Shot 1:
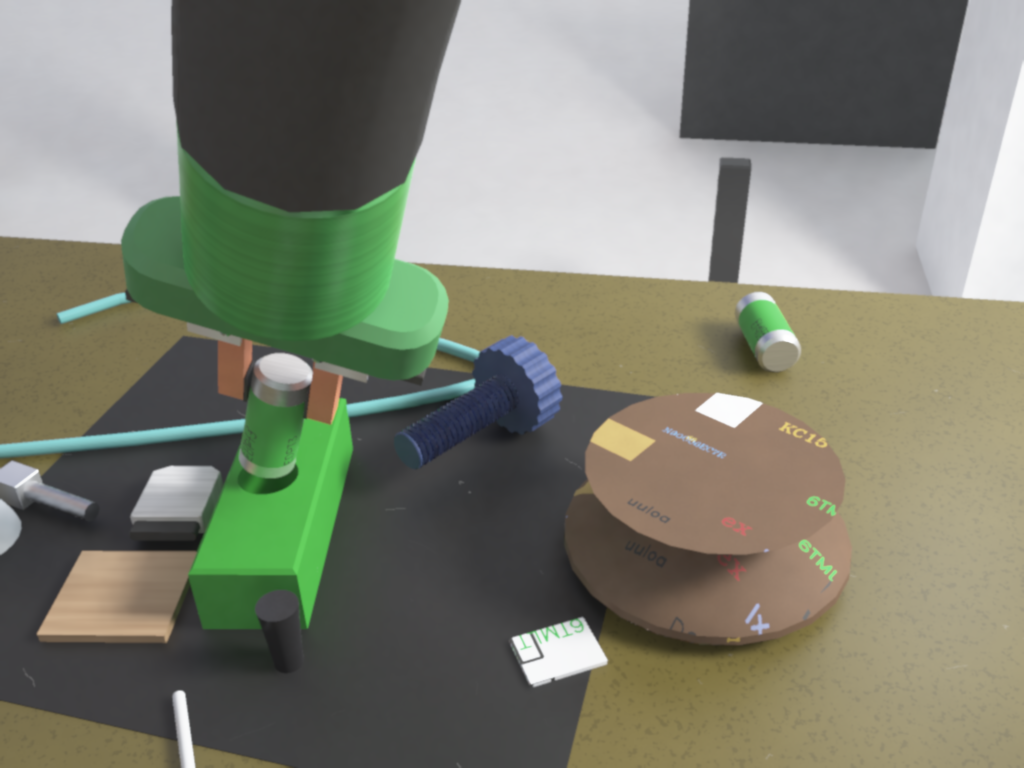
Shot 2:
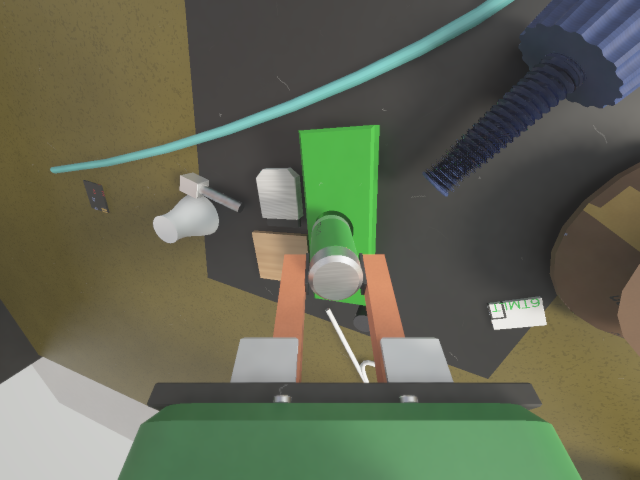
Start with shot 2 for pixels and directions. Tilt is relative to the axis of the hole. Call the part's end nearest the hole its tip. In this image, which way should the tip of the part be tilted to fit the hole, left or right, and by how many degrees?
Right, 17.4 degrees

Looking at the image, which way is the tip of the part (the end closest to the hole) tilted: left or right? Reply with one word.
left

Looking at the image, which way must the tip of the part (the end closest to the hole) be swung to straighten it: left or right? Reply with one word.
right

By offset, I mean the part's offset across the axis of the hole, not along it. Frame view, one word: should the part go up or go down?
down
